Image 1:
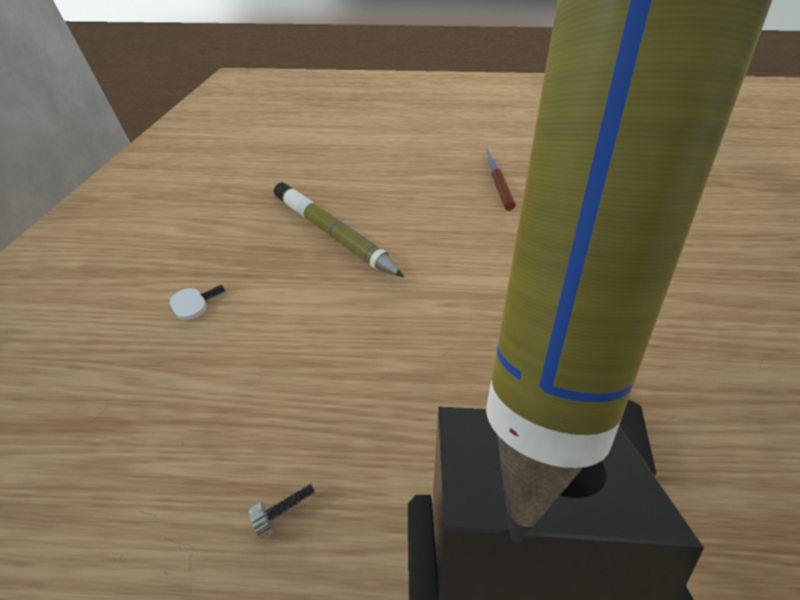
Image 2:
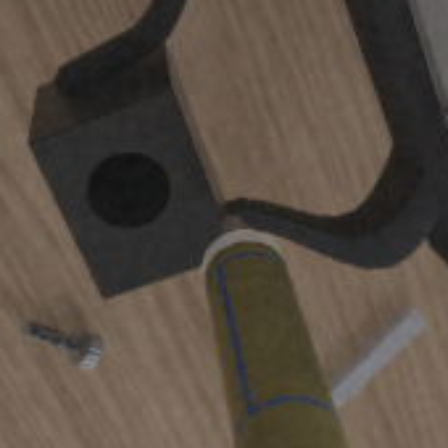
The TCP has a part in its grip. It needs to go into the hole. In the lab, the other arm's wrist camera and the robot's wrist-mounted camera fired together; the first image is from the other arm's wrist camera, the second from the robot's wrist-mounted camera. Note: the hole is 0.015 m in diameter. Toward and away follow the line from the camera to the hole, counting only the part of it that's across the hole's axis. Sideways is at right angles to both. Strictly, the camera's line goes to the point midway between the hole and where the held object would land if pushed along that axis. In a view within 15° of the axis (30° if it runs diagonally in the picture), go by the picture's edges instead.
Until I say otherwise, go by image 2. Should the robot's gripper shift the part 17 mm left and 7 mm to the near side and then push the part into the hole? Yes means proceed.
No. Tilt the part's back end 2° to the far side, pivoting on its leading end. Then make that move, and slide it straight in.
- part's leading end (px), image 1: (515, 537)
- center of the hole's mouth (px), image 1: (557, 459)
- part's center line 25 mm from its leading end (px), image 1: (555, 383)
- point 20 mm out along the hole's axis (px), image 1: (580, 358)
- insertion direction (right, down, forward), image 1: [-0.01, 0.92, 0.38]
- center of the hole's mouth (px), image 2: (128, 191)
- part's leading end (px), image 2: (228, 213)
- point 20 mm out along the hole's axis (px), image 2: (131, 245)
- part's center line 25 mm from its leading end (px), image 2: (246, 280)
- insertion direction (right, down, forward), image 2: [0.02, -0.55, 0.84]
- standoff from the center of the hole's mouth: 1 mm
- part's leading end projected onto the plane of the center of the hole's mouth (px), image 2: (228, 211)
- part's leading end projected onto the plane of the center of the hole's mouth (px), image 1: (514, 542)
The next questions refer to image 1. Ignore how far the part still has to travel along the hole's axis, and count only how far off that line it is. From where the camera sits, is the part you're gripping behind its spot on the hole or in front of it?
In front
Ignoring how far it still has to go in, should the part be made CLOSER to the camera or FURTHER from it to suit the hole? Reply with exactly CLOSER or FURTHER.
FURTHER
